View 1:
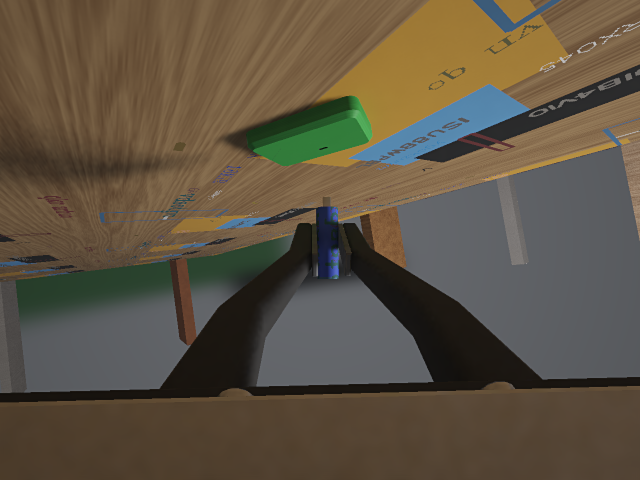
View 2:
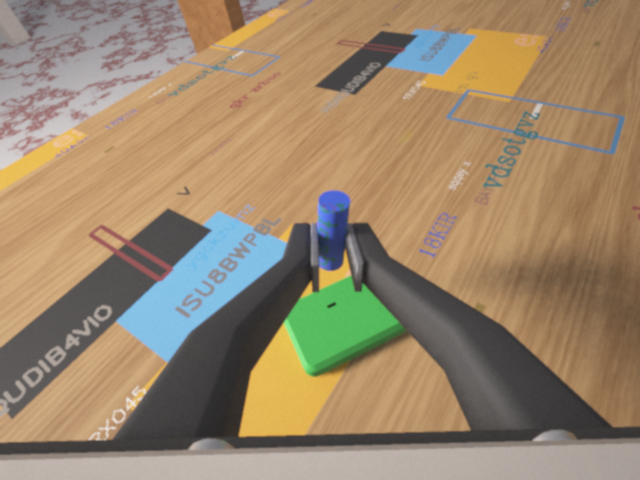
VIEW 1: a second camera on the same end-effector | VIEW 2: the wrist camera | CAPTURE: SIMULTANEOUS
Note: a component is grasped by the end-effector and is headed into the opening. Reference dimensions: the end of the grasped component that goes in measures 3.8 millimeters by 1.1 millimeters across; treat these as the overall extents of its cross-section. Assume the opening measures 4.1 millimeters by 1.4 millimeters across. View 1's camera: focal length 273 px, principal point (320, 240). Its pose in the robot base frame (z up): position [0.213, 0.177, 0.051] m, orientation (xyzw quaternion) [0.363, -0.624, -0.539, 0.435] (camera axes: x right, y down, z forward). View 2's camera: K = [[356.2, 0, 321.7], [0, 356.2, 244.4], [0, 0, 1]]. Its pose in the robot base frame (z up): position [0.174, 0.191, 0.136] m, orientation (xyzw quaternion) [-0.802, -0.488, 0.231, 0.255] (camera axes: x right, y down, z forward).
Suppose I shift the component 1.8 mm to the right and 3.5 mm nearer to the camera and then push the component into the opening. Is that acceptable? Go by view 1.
No. Tilt the component's rear end 8° to the right and 3° further from the camera, pivoting on its leading end. Turn it 23° anticlockwise, as seen from its rear end. Then make that move, and push it straight in.

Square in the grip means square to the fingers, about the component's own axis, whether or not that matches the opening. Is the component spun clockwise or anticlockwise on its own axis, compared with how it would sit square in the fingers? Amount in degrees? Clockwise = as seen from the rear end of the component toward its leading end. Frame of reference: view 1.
Hard to tell from this view: somewhere between 9° clockwise and 20° anticlockwise. A closer look or another angle would help.

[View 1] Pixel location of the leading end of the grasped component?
(326, 197)

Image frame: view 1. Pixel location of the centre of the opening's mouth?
(323, 148)

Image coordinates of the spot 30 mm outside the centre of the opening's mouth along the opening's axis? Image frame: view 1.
(333, 215)

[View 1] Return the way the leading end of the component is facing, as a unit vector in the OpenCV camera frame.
[-0.01, -1.00, 0.08]

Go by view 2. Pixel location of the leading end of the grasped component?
(329, 268)

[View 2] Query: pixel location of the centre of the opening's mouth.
(331, 305)

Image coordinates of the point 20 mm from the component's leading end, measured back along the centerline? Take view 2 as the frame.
(331, 234)

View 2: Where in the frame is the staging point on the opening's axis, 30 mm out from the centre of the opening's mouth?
(323, 261)

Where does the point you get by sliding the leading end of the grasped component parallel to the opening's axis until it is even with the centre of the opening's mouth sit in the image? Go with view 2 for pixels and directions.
(334, 297)

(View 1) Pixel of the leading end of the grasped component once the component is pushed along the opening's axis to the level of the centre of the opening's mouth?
(319, 151)
